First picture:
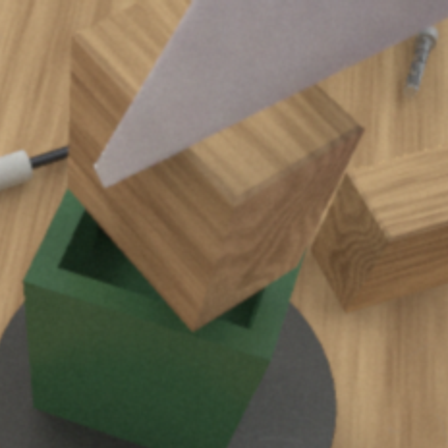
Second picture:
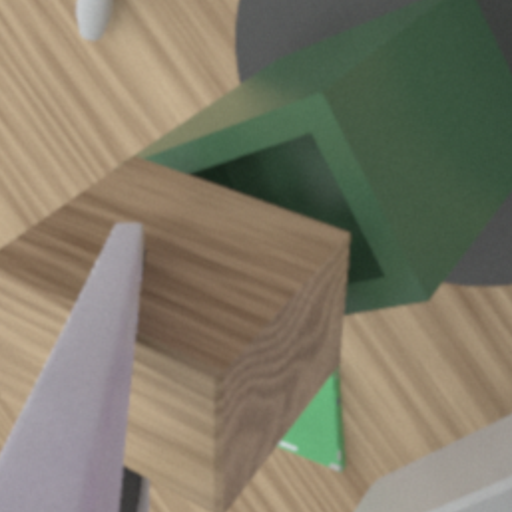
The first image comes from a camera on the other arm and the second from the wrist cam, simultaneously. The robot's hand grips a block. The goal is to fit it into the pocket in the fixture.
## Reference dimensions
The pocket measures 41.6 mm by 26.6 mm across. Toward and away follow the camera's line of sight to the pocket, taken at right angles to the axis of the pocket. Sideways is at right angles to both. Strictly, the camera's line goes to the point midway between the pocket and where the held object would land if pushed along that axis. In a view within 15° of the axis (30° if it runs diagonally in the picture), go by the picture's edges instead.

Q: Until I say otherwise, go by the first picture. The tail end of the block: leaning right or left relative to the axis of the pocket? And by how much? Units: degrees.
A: right, 1°
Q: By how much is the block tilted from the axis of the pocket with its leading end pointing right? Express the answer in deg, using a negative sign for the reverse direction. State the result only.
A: -1
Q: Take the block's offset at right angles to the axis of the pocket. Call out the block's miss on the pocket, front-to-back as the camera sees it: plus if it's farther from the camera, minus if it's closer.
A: -0.9 mm
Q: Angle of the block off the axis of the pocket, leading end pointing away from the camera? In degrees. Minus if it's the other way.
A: 1
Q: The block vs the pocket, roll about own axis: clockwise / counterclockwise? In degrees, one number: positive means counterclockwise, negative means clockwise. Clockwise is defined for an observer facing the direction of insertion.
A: -34
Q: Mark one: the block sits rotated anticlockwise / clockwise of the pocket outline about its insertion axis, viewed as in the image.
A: clockwise
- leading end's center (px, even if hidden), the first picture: (179, 228)
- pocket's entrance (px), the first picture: (172, 248)
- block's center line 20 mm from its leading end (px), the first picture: (197, 154)
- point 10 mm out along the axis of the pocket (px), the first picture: (179, 215)
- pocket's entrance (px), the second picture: (257, 229)
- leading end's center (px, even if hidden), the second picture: (237, 255)
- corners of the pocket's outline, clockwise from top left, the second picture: (145, 188), (311, 132), (385, 277), (211, 311)
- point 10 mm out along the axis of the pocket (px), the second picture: (224, 259)
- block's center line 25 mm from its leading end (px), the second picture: (145, 342)
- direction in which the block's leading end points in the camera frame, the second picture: [0.51, -0.37, 0.77]
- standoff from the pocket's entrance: 7.4 mm
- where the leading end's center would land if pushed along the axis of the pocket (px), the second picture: (261, 233)
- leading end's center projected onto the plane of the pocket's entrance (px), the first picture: (174, 252)
